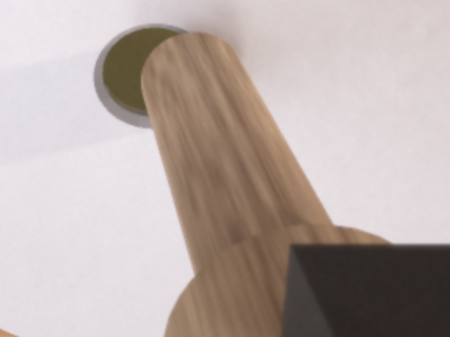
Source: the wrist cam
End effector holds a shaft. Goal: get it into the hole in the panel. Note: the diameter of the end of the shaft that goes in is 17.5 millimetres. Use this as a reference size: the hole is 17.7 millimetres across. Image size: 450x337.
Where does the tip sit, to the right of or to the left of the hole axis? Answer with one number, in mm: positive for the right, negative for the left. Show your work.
Tip at [192, 79], hole at [154, 77]
Gap along the axis ≈ 1.2 mm
Pushed straight in, it lands at [191, 76]
Its miss has a component of 37.0 px to the right
Scale that way ≈ 5.89 px/mm
Offset = 37.0 / 5.89 = 6.3 mm
Answer: +6.3
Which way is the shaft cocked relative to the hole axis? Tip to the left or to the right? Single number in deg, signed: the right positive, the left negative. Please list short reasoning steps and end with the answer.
Tip at [192, 79]
50 mm back along its center line: [268, 261]
If it were straight, that would be at [237, 295]
The difference has a component of 35.4 px to the right
At about 8.63 px/mm, that's 35.4 / 8.63 = 4.1 mm
Its rear end leans asin(4.1 / 50) = 5° that way, so its tip points to the left
Answer: -5
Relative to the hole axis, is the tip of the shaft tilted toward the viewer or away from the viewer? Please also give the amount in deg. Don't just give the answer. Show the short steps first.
Tip at [192, 79]
50 mm back along its center line: [268, 261]
If it were straight, that would be at [237, 295]
The difference has a component of 27.8 px toward the viewer
At about 6.68 px/mm, that's 27.8 / 6.68 = 4.2 mm
Its rear end leans asin(4.2 / 50) = 5° that way, so its tip points away from the viewer
Answer: away, 5 degrees
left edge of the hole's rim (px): [103, 85]
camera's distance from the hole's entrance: 15.8 cm
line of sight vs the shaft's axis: 27 degrees
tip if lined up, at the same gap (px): [154, 81]
